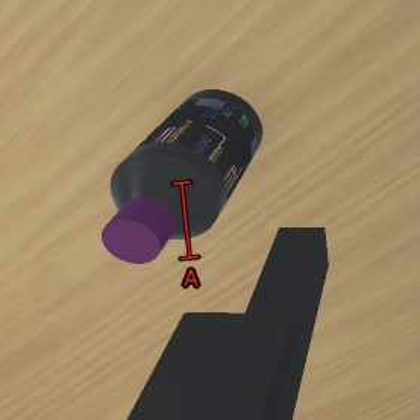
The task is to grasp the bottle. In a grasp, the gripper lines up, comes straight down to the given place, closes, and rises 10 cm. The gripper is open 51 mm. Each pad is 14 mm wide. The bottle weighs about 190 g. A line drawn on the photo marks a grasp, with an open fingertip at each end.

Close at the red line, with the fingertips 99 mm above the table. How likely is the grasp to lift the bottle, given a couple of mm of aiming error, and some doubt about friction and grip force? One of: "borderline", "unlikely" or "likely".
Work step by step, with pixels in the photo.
Open fingertips: (189, 257) and (181, 182)
Way in: clear.
The fingers overlap it by 23 mm from their tips.
They meet a corner or a slope.
That's too steep for friction to hold.
Answer: unlikely
